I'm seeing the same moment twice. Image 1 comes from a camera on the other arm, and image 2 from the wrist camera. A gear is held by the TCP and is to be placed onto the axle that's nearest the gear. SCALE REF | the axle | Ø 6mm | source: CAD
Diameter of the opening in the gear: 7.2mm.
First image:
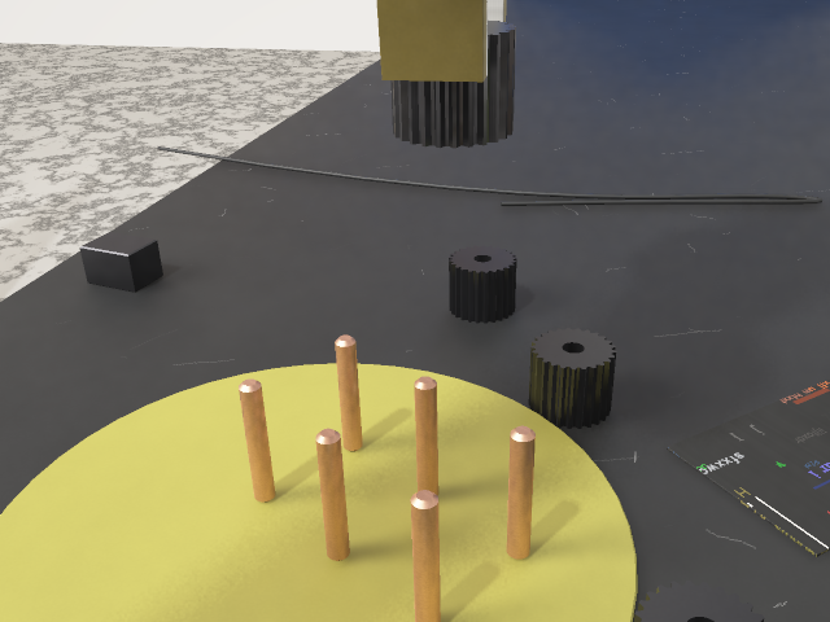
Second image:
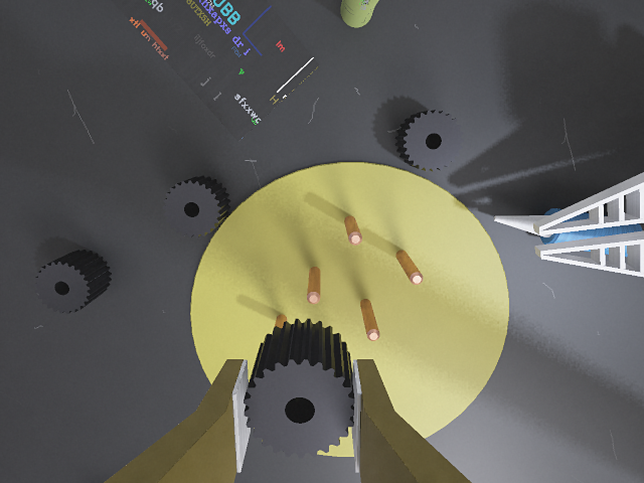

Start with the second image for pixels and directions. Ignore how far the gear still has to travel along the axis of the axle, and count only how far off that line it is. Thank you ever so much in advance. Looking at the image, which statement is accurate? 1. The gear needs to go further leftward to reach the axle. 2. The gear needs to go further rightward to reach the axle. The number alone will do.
2

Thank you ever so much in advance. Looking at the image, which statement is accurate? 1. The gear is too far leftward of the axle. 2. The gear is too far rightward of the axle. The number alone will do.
1

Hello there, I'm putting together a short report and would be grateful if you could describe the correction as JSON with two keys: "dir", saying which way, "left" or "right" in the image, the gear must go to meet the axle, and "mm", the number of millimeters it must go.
{"dir": "right", "mm": 2.0}

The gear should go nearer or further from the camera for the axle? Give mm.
Further, 7.4 mm.
